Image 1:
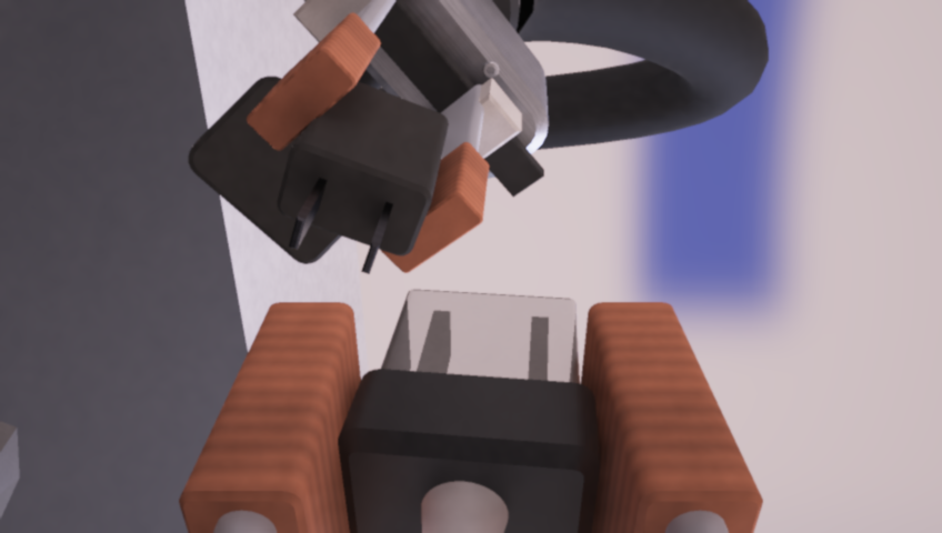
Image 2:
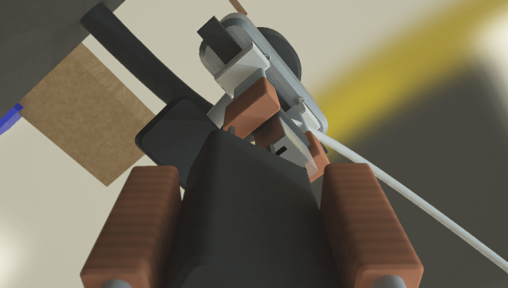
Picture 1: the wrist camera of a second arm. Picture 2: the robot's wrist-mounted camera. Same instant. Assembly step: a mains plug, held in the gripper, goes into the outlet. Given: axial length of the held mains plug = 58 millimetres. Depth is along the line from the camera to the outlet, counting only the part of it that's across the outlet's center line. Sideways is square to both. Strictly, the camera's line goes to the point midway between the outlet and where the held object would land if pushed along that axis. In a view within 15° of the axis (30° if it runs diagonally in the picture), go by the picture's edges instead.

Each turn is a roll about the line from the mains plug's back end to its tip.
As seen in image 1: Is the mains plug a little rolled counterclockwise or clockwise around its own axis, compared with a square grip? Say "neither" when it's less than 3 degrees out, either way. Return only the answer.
Counterclockwise
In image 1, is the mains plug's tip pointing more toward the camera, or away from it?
Toward
